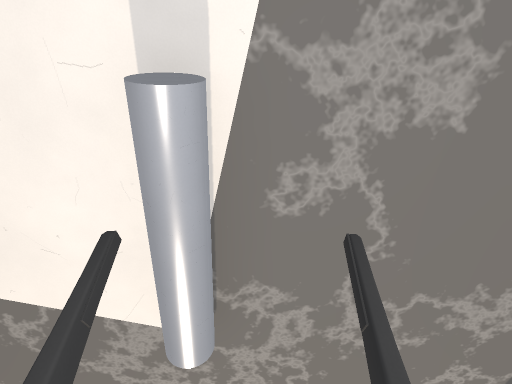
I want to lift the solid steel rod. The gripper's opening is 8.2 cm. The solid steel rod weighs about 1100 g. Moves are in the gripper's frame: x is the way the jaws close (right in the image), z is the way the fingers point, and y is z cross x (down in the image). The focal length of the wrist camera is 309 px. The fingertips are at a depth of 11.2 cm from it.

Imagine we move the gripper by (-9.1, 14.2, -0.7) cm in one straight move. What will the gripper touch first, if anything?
The solid steel rod

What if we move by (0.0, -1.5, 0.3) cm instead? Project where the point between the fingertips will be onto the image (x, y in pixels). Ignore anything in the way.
(229, 205)

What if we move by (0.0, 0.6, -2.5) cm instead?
(227, 310)

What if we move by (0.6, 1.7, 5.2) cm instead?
(251, 169)

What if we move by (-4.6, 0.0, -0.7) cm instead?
(99, 251)
